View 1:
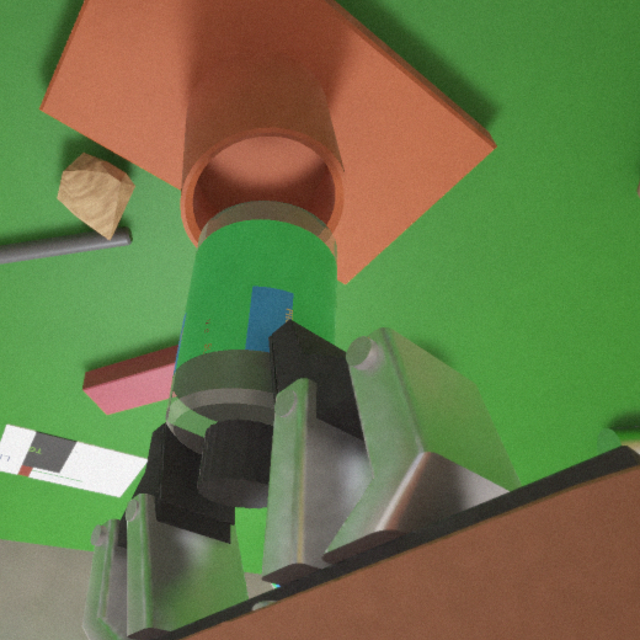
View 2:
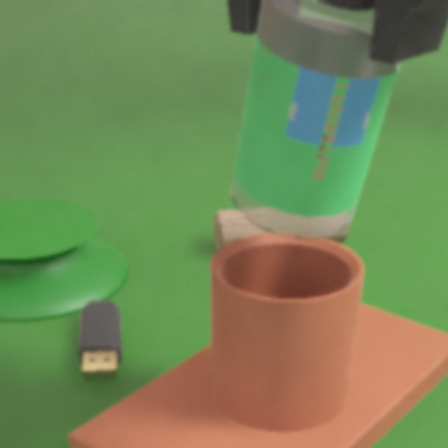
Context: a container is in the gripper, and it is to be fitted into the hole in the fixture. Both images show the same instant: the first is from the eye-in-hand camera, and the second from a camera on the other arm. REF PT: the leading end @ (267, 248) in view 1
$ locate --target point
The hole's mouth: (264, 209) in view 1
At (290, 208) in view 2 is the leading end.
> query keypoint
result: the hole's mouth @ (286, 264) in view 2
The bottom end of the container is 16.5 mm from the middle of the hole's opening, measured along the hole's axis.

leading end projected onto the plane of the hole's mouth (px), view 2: (287, 264)
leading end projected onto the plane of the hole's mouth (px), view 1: (263, 209)
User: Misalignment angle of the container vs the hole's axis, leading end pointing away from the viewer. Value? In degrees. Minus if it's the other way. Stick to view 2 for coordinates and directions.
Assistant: 7
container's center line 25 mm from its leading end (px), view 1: (258, 330)
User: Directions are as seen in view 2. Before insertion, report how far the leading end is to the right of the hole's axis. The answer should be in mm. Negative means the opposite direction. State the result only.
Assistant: 0.0
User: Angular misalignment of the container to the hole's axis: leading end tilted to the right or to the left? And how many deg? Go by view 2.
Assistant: 9° left
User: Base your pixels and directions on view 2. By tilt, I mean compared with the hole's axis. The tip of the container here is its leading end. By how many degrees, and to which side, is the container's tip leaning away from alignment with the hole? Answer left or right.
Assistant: 9 degrees, left
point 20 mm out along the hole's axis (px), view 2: (291, 195)
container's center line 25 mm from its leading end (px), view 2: (312, 117)
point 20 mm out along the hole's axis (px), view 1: (268, 257)
